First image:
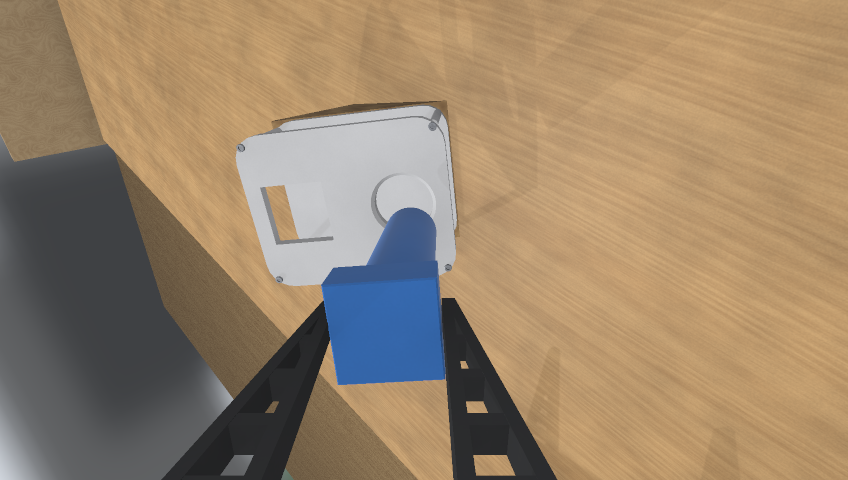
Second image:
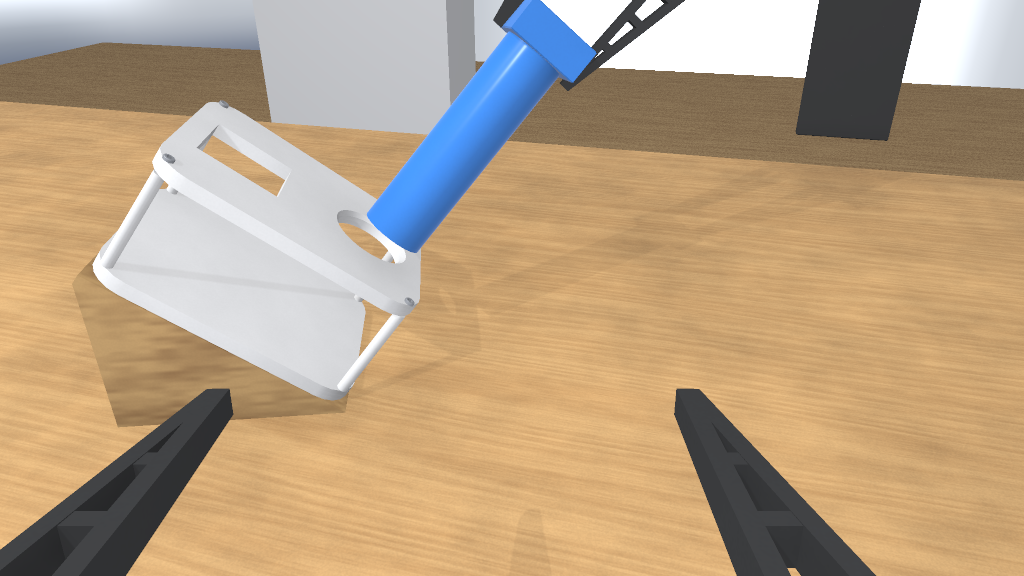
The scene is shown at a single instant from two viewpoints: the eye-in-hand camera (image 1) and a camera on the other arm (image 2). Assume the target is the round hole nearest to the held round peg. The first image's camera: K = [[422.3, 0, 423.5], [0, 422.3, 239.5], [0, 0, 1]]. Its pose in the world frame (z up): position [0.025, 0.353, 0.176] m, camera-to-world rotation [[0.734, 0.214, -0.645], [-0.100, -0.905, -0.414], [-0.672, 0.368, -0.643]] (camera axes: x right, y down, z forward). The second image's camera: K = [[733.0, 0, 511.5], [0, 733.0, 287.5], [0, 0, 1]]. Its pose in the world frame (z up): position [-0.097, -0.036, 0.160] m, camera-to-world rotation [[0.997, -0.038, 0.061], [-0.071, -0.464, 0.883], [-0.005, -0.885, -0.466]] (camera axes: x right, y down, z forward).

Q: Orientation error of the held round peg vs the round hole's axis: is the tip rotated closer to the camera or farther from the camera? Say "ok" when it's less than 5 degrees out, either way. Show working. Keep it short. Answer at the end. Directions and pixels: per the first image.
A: If it were straight, the held round peg would be seen about 24° from end-on
It's seen about 16° from end-on
Its rear end leans 24 - 16 = 8° closer to the camera, so its tip points farther from the camera
Answer: Farther
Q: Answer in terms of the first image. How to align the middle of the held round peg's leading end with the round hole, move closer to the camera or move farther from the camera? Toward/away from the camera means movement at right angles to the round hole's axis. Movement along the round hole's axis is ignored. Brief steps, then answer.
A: The first image: tip at [411, 232], round hole at [403, 204]
The second image: tip at [392, 232], round hole at [372, 236]
Let g be the gap along the axis, d the offset away from the first image's camera, and s the offset to the right in the first image
s ≈ 8.7 mm
In the first image it looks 12.4 mm out along the axis: 0.35 g + 0.93 d - 0.05 s = 12.4
In the second image it looks 6.6 mm out along the axis: 0.93 g - 0.36 d - 0.09 s = 6.6
Solving: g = 11.6 mm, d = 9.4 mm
Answer: Closer
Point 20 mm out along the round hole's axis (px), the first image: [398, 217]
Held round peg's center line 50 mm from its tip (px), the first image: [403, 262]
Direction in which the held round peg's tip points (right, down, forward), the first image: [0.04, -0.28, 0.96]
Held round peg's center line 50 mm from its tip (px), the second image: [463, 142]
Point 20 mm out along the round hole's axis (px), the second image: [396, 202]
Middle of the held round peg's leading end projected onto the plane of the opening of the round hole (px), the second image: [378, 252]
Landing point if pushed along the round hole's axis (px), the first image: [413, 224]
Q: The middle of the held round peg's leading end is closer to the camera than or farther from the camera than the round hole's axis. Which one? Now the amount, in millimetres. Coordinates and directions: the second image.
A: Closer, 11.2 mm
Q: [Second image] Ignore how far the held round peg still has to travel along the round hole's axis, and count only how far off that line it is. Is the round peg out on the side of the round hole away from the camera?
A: No
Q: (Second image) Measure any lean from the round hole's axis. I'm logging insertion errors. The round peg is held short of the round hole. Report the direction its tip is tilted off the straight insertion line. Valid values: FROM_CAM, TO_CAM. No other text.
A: TO_CAM
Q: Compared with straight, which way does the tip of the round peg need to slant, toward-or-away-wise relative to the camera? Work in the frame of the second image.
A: Away from the camera
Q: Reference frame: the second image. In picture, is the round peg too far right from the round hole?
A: Yes
